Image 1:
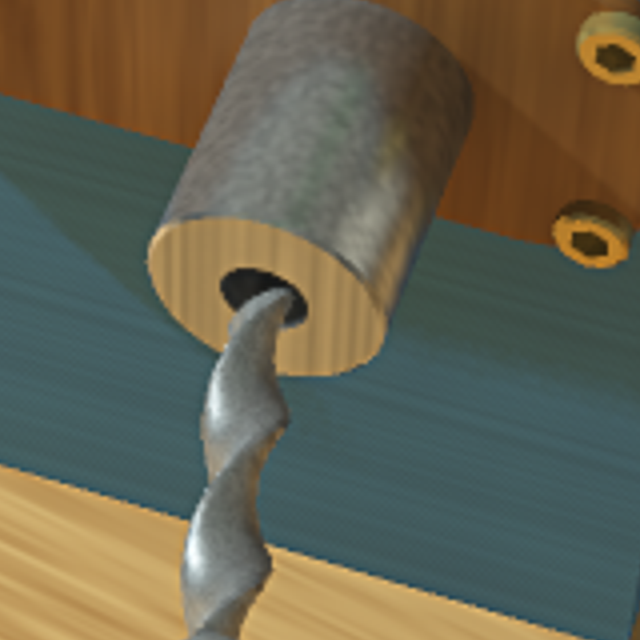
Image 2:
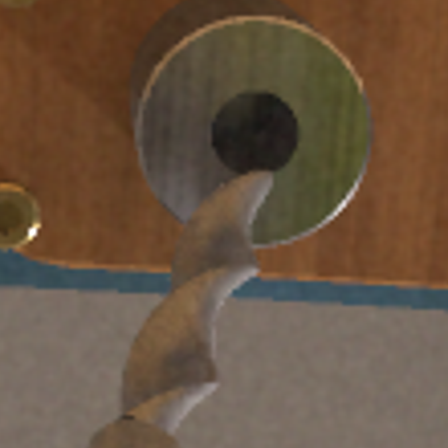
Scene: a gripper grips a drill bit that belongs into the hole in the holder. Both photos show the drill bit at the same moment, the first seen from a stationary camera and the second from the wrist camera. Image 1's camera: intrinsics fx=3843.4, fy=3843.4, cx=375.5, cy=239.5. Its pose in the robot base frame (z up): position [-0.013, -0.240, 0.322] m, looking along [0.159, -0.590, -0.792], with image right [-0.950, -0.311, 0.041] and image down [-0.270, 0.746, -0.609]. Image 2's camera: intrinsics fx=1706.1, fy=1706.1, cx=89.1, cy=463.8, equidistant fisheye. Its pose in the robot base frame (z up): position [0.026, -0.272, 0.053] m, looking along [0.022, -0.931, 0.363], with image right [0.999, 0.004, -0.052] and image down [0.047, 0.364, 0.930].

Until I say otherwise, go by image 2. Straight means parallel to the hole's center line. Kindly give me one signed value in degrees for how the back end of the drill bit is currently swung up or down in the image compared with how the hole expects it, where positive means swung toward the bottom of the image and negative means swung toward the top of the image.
+14°

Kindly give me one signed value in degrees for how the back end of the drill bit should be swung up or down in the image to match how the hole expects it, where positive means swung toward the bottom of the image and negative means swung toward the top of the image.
-14°

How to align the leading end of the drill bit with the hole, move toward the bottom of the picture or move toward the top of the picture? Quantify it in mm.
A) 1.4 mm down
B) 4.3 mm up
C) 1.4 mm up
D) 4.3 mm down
B

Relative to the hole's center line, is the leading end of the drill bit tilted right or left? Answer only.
Right

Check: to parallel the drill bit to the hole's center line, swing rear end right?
Yes
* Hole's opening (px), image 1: [264, 298]
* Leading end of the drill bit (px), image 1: [260, 313]
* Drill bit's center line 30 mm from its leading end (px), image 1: [225, 578]
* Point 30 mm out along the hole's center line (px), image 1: [132, 603]
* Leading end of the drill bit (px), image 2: [242, 195]
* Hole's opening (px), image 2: [255, 134]
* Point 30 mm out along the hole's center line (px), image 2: [299, 214]
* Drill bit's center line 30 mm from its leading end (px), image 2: [166, 387]
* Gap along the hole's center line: 4.5 mm
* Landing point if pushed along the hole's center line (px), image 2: [237, 183]
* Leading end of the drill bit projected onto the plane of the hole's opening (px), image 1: [279, 269]

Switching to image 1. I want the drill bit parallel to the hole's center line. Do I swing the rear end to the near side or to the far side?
Far side

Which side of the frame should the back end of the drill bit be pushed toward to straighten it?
Left

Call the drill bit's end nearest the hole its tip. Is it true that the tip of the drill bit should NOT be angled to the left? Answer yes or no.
yes
